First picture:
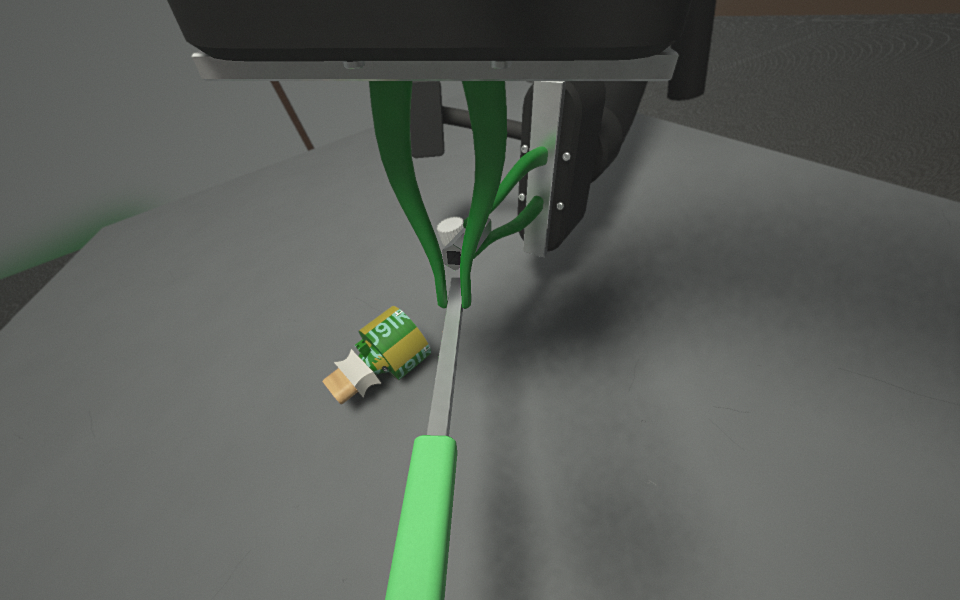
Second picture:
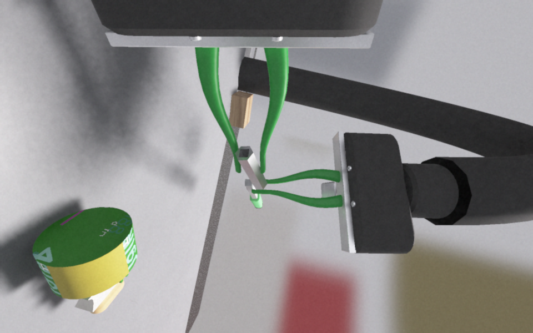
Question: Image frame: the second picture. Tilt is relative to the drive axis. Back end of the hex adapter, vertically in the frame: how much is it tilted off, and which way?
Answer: 13°, up

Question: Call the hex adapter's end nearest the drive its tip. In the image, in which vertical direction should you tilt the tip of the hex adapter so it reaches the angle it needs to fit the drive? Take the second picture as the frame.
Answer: Up

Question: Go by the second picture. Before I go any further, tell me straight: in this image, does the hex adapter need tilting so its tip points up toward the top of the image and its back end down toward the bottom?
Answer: Yes

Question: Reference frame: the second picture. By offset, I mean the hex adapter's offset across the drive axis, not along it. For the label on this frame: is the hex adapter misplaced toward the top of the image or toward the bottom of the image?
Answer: Bottom

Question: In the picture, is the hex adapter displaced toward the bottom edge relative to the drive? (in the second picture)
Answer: Yes

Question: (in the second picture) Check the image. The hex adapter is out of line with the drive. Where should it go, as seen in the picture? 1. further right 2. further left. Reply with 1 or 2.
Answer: 2

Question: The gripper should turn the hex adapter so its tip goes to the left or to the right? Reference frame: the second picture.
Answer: So the tip goes to the left.

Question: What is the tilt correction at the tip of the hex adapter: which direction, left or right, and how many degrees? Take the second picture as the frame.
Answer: Left, 10°
